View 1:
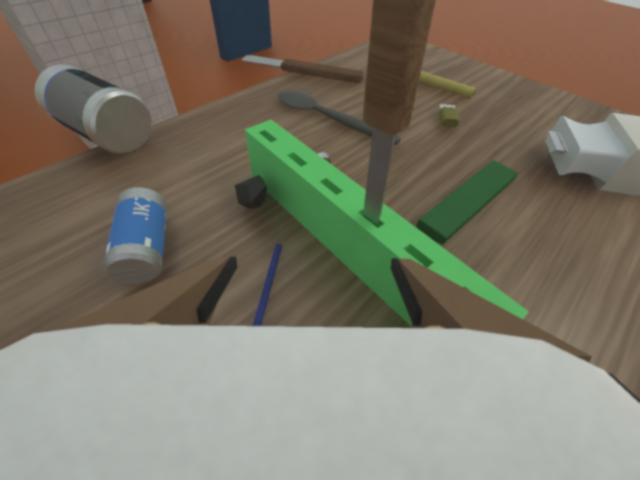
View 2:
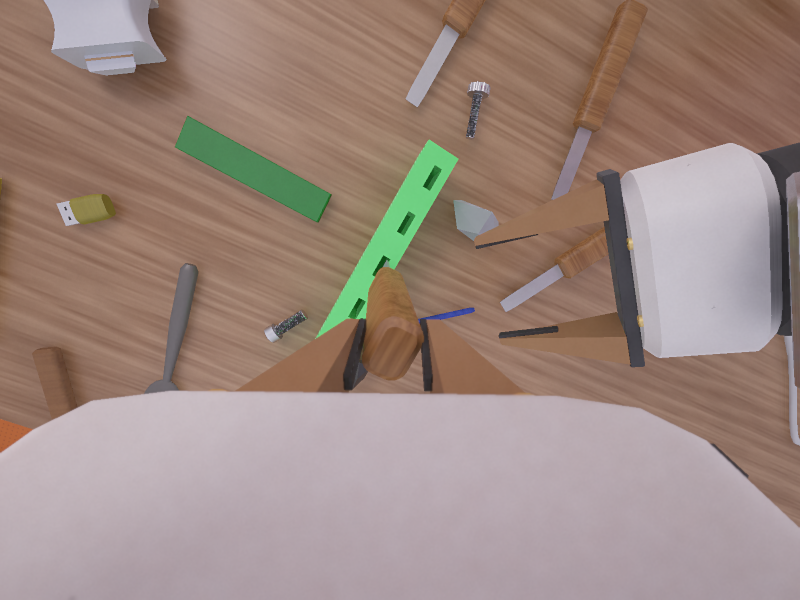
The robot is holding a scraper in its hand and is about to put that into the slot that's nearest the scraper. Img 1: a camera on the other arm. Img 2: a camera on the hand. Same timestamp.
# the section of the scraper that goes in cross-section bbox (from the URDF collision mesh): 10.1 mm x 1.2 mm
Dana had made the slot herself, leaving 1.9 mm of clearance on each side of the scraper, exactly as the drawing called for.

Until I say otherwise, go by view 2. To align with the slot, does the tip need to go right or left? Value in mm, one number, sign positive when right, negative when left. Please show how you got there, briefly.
Tip at (383, 266), slot at (381, 267)
Gap along the axis ≈ 0.7 mm
Pushed straight in, it lands at (383, 266)
Its miss has a component of 2.5 px right
Scale that way ≈ 1.65 px/mm
Offset = 2.5 / 1.65 = 1.5 mm
Answer: -1.5

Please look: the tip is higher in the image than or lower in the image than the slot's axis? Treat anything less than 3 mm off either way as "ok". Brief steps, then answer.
Tip at (383, 266), slot at (381, 267)
Gap along the axis ≈ 0.7 mm
Pushed straight in, it lands at (383, 266)
Its miss has a component of 0.5 px toward the top of the picture
Scale that way ≈ 1.64 px/mm
Offset = 0.5 / 1.64 = 0.3 mm
Answer: ok

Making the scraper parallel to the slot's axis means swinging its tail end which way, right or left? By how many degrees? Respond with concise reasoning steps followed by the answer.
Tip at (383, 266)
50 mm back along its center line: (385, 285)
If it were straight, that would be at (387, 278)
The difference has a component of 1.8 px left
At about 2.15 px/mm, that's 1.8 / 2.15 = 0.8 mm
Its tail end leans asin(0.8 / 50) = 1° that way, so its tip points right
Answer: 1 degree right

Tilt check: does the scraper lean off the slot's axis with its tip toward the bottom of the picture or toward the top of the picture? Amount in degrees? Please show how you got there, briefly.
Tip at (383, 266)
50 mm back along its center line: (385, 285)
If it were straight, that would be at (387, 278)
The difference has a component of 6.4 px toward the bottom of the picture
At about 2.12 px/mm, that's 6.4 / 2.12 = 3.0 mm
Its tail end leans asin(3.0 / 50) = 3° that way, so its tip points toward the top of the picture
Answer: 3 degrees up

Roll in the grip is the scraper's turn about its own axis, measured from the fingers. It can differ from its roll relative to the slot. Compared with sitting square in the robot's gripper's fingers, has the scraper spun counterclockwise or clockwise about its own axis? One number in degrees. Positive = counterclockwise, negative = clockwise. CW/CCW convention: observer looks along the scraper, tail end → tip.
-28
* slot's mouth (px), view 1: (371, 217)
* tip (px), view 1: (371, 219)
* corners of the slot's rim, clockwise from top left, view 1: (357, 212), (364, 207), (384, 223), (377, 228)
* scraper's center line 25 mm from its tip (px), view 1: (377, 178)
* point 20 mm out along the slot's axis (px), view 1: (378, 187)
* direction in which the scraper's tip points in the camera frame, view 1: [0.01, 0.66, 0.75]
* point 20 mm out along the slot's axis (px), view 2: (382, 271)
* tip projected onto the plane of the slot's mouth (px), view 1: (370, 220)
